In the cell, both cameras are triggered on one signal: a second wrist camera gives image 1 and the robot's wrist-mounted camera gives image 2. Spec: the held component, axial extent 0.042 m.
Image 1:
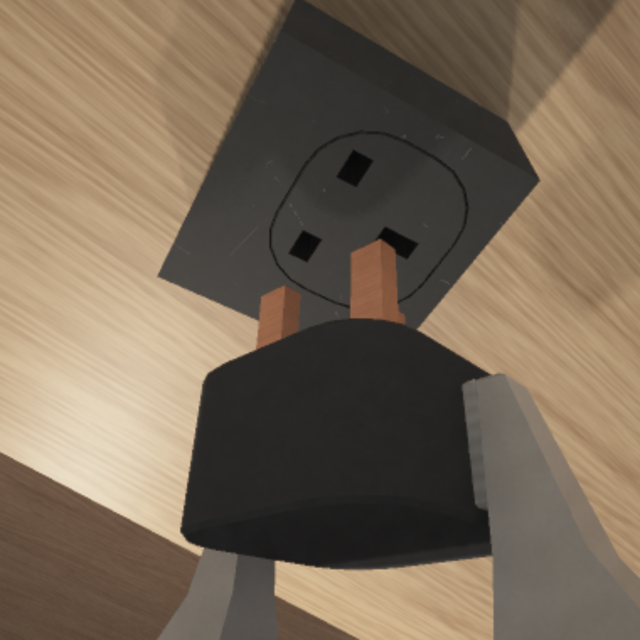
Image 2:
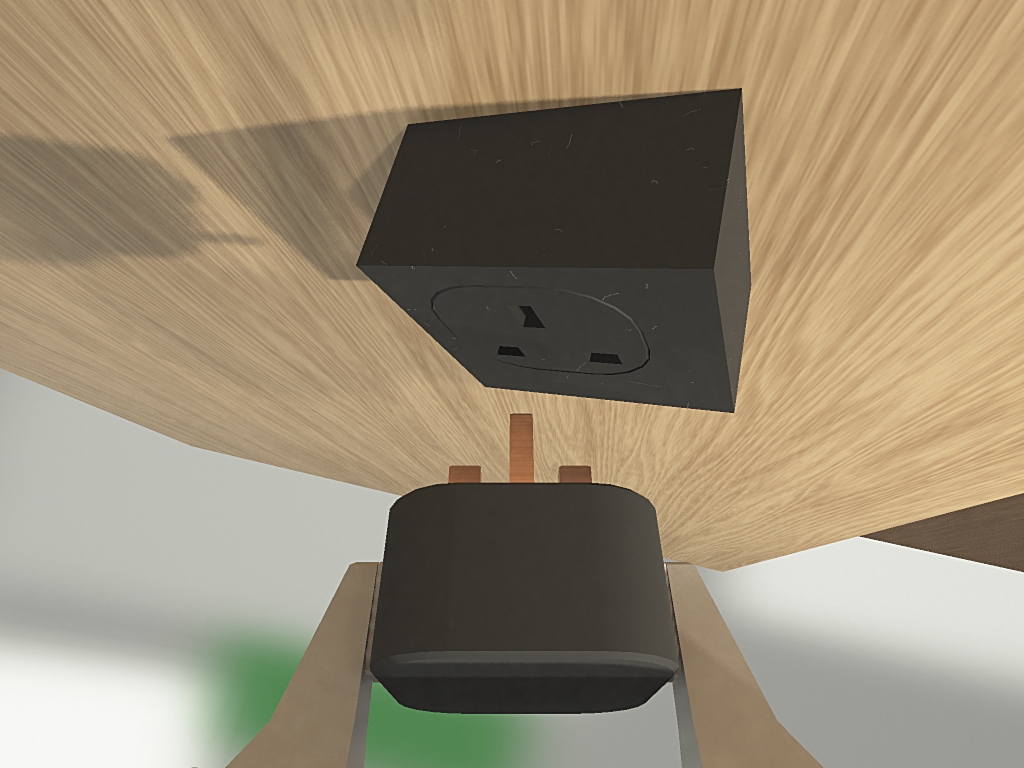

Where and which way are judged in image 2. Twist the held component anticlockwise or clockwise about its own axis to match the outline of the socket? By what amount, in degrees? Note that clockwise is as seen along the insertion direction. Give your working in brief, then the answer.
Across its leading end, its midline runs from (446, 445) to (594, 445)
Matched to the socket, that would run from (452, 457) to (593, 432)
So it's rolled about 20° clockwise
Answer: Anticlockwise, 20°

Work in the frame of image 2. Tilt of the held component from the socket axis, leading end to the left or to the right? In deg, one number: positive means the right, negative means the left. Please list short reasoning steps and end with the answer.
Leading end at (520, 445)
30 mm back along its center line: (521, 606)
If it were straight, that would be at (480, 608)
The difference has a component of 37.8 px to the right
At about 5.95 px/mm, that's 37.8 / 5.95 = 6.4 mm
Its rear end leans asin(6.4 / 30) = 12° that way, so its leading end points to the left
Answer: -12

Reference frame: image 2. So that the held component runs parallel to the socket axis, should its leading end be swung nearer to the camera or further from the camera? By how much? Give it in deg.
Nearer, 19°

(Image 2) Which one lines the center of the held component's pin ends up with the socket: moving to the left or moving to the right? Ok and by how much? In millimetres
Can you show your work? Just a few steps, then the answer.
Leading end at (520, 445), socket at (539, 334)
Gap along the axis ≈ 22.8 mm
Pushed straight in, it lands at (546, 337)
Its miss has a component of 8.1 px to the right
Scale that way ≈ 4.96 px/mm
Offset = 8.1 / 4.96 = 1.6 mm
Answer: Left, 1.6 mm

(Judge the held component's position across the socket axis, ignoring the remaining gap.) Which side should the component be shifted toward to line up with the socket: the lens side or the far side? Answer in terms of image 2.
the lens side

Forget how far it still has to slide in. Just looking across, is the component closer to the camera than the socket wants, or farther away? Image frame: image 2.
farther away
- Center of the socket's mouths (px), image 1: (367, 228)
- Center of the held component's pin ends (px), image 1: (359, 293)
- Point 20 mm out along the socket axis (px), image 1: (368, 282)
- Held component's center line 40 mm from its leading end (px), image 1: (360, 525)
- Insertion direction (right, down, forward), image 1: [0.01, -0.52, 0.85]
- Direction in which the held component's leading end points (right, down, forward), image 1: [0.00, -0.81, 0.59]
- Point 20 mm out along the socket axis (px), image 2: (515, 428)
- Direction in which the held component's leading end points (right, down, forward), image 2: [0.00, -0.81, 0.59]
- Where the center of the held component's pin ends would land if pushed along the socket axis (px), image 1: (359, 230)
